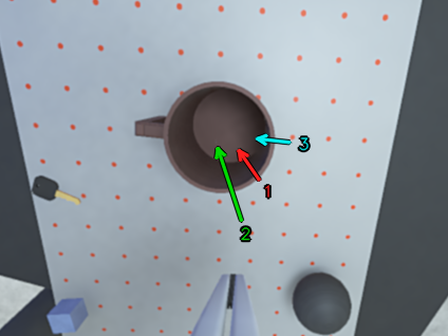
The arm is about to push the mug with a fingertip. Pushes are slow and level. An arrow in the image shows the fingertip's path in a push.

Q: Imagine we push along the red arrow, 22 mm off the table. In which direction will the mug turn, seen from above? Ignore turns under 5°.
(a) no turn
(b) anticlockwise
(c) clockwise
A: a
